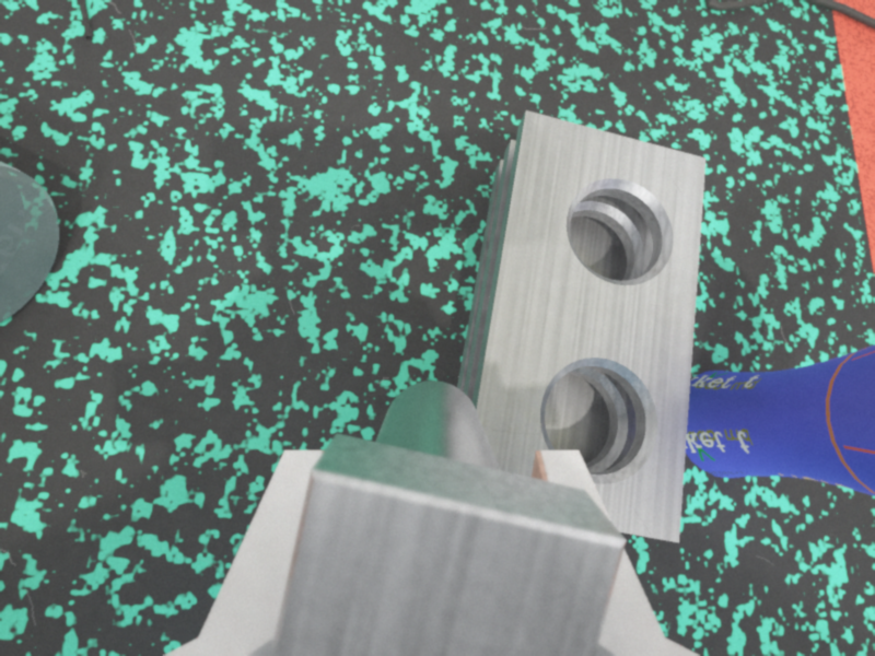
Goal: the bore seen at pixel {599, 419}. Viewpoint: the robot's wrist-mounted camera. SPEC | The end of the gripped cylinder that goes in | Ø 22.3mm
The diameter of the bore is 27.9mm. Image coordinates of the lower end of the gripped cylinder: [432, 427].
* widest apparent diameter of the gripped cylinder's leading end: 94 px
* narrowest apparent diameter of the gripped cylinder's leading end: 92 px
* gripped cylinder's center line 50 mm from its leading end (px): [432, 529]
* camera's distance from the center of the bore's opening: 13.1 cm
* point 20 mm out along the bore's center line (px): [644, 418]
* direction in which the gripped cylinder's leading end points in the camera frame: [0.00, -0.06, 1.00]
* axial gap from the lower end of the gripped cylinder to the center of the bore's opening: 3.3 mm
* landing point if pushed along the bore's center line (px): [430, 427]
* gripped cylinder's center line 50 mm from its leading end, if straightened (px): [483, 429]
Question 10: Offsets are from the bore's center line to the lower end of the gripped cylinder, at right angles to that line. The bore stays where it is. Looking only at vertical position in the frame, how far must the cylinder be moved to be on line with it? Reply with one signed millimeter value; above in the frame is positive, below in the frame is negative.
+1.7 mm
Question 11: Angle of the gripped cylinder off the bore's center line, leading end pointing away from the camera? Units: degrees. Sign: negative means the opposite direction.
+8
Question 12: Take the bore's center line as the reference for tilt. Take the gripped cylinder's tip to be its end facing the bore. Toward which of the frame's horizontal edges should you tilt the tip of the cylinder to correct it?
Toward the bottom edge
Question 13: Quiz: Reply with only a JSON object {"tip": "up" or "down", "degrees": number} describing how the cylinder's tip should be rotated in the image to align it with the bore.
{"tip": "down", "degrees": 15}
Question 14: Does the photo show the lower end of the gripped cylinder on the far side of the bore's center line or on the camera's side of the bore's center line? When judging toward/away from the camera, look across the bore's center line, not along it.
camera's side
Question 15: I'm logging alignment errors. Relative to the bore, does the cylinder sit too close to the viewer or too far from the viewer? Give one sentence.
It sits too close to the viewer.
